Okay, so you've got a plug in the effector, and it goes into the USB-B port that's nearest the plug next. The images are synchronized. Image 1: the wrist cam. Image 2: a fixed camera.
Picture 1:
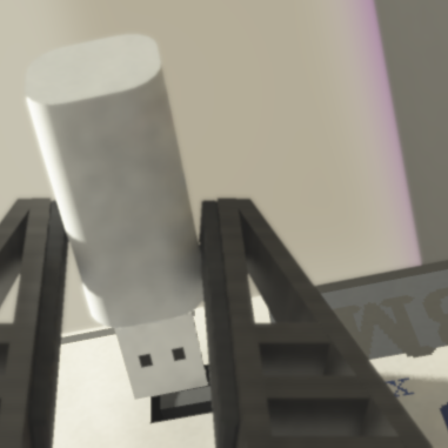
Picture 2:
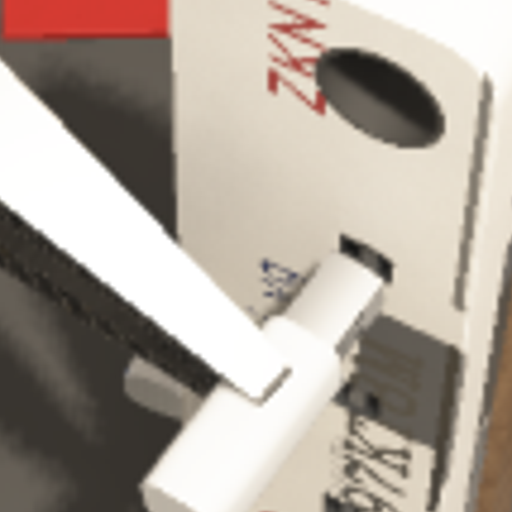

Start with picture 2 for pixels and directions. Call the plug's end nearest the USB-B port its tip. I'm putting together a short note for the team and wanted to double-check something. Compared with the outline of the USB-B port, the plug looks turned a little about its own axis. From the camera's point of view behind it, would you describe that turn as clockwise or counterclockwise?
Counterclockwise

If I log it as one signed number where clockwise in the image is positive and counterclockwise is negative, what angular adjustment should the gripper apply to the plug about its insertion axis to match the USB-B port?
5°

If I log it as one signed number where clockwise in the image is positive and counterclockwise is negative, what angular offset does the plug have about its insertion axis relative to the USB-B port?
-5°

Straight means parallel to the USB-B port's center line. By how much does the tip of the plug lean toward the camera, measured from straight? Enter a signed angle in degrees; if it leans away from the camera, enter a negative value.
5°

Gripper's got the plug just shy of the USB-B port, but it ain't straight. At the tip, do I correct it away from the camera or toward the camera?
Away

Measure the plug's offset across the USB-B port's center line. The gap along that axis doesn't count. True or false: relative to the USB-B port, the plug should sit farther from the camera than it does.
True

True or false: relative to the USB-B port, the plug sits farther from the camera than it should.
False

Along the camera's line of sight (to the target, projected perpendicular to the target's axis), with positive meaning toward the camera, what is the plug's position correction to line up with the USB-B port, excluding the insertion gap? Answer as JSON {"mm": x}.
{"mm": -1.5}

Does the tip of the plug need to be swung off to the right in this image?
No.
